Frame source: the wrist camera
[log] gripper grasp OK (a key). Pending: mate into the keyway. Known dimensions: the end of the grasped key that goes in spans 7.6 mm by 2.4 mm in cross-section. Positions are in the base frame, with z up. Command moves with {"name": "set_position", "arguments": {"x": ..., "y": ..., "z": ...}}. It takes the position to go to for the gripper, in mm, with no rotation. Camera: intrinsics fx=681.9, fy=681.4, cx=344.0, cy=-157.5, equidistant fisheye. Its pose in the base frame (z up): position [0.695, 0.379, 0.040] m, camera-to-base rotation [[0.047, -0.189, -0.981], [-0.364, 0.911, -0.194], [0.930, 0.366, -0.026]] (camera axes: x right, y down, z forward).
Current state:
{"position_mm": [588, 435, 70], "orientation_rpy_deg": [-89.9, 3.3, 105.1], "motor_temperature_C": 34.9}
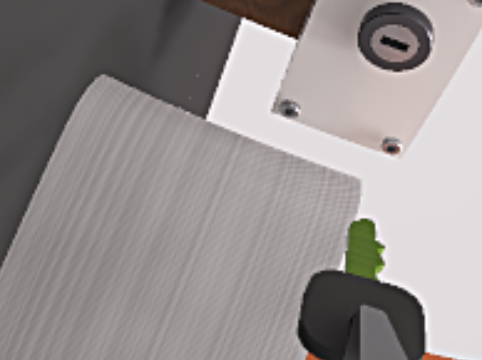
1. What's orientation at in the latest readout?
[-89.9, 3.3, 105.1]
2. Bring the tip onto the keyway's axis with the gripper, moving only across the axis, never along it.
{"name": "set_position", "arguments": {"x": 588, "y": 436, "z": 69}}
